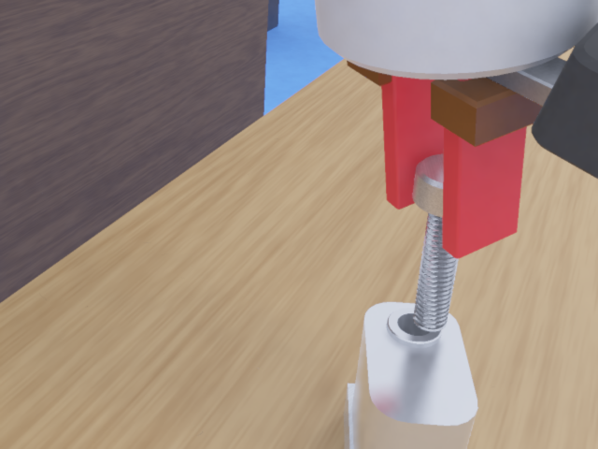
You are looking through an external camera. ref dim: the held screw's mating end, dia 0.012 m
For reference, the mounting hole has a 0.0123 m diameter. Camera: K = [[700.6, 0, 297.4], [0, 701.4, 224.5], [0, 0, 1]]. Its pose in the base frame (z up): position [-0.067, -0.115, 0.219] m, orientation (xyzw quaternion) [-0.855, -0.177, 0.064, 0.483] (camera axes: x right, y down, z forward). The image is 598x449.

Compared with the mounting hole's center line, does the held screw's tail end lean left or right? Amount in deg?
left, 2°
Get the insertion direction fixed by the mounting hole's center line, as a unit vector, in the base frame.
[0.00, 0.00, -1.00]
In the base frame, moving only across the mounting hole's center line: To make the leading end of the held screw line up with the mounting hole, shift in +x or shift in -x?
-x
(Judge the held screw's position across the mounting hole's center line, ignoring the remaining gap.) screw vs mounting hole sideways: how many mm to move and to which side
4.8 mm, left
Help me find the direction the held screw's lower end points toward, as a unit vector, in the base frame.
[0.03, 0.03, -1.00]
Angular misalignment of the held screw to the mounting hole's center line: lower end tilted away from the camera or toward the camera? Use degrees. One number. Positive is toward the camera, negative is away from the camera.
-2
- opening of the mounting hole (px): [414, 324]
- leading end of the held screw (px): [429, 321]
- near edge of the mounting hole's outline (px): [412, 335]
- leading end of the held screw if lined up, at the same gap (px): [415, 319]
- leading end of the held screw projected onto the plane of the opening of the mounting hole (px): [428, 325]
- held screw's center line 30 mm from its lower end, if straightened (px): [444, 249]
